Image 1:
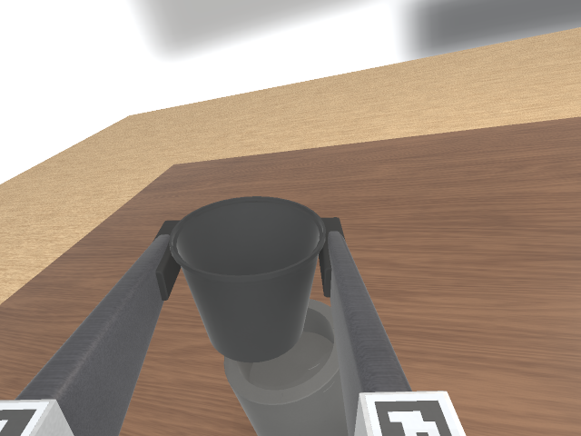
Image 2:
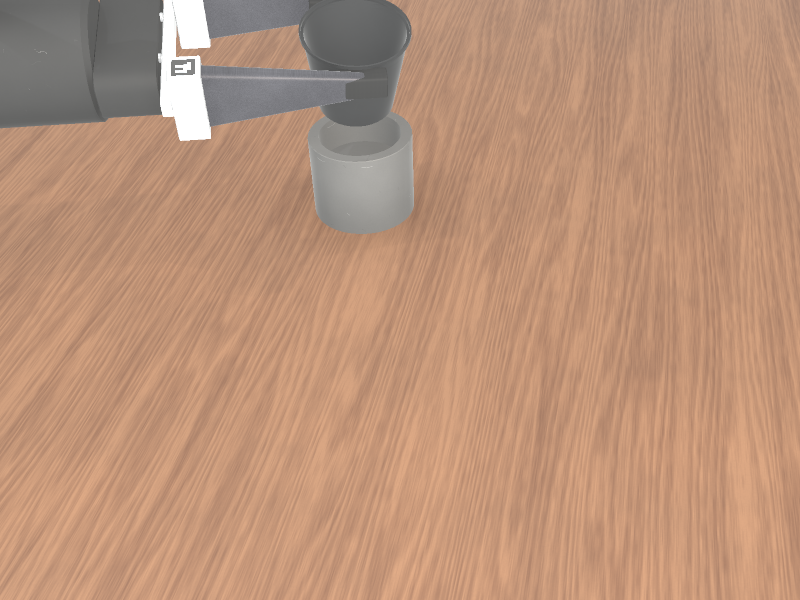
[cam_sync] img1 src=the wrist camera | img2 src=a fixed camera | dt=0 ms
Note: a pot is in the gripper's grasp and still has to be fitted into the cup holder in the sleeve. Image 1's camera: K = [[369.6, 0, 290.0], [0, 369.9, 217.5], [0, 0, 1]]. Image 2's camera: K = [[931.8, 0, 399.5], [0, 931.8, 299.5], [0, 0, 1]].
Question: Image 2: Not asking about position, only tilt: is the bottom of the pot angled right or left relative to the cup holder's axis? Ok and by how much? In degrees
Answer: 3° left
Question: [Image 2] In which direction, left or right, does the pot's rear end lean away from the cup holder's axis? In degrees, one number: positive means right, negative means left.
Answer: +3
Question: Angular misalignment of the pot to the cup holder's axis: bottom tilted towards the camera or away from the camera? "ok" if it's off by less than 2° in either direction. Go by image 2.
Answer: away
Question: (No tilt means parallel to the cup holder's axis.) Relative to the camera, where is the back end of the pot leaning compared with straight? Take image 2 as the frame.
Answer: Toward the camera
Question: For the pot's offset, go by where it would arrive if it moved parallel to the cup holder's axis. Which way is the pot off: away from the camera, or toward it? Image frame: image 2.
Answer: away
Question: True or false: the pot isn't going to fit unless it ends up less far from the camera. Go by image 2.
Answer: True
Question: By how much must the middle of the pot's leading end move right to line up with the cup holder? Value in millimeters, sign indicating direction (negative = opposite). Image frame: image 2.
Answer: +1.0
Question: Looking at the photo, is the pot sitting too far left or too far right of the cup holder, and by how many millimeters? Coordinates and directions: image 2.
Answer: Too far left, 1.0 mm
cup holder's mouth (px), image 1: (284, 343)
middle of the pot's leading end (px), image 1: (256, 323)
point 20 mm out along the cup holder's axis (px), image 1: (273, 315)
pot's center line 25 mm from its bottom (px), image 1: (252, 281)
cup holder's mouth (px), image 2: (359, 133)
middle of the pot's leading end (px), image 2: (355, 100)
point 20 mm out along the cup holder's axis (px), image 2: (357, 103)
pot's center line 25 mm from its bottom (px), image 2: (355, 67)
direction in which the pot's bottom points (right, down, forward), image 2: [-0.03, 0.58, 0.81]
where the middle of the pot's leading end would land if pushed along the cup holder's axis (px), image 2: (357, 125)
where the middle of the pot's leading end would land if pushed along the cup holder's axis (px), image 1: (266, 347)
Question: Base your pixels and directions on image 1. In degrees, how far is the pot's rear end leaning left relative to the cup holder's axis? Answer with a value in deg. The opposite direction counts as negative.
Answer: -14
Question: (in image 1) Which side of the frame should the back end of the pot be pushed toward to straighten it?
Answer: Left
